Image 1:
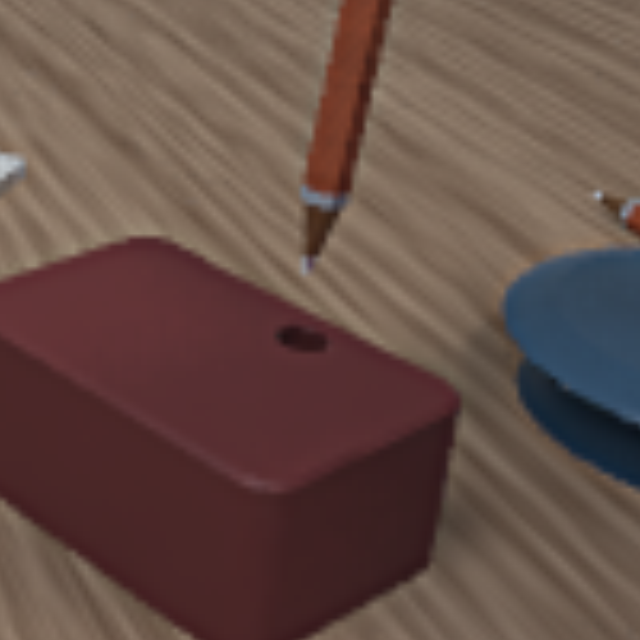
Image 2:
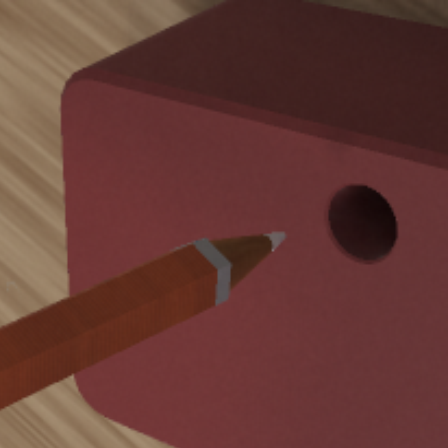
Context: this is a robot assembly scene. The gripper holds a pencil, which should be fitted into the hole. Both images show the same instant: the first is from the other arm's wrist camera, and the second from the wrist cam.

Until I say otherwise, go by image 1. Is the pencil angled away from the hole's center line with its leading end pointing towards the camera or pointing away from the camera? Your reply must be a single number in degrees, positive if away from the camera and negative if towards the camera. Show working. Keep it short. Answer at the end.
If it were straight, the pencil would be seen about 65° from end-on
It's seen about 69° from end-on
Its rear end leans 69 - 65 = 4° away from the camera, so its leading end points towards the camera
Answer: -4
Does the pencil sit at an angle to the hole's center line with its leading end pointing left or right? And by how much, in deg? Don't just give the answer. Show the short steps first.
Leading end at (307, 273)
30 mm back along its center line: (343, 109)
If it were straight, that would be at (331, 111)
The difference has a component of 11.3 px right
At about 6.17 px/mm, that's 11.3 / 6.17 = 1.8 mm
Its rear end leans asin(1.8 / 30) = 3° that way, so its leading end points left
Answer: 3° left
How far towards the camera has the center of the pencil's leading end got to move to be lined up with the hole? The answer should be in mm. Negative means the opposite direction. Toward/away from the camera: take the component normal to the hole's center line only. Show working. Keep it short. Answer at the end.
Image 1: leading end at (307, 273), hole at (302, 337)
Image 2: leading end at (282, 235), hole at (360, 223)
Let g be the gap along the axis, d the offset away from image 1's camera, and s the offset to the right in image 1
s ≈ -0.8 mm
In image 1 it looks 11.0 mm out along the axis: 0.89 g + 0.46 d = 11.0
In image 2 it looks -3.3 mm across the axis (down is positive): -1.0 d + 0.08 s = -3.3
Solving: g = 10.7 mm, d = 3.2 mm
Answer: 3.2
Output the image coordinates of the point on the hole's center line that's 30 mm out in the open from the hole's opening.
(326, 179)
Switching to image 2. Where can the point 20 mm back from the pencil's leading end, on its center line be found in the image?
(164, 291)
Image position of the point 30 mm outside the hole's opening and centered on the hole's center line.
(186, 328)
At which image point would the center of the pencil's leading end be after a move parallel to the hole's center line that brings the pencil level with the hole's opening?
(342, 200)
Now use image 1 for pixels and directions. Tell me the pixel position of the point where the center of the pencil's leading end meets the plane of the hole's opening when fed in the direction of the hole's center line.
(299, 328)
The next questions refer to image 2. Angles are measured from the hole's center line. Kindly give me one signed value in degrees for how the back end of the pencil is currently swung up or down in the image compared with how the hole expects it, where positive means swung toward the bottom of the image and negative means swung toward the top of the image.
-4°
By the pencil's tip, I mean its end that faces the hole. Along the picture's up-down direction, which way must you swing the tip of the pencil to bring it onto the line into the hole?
Upward
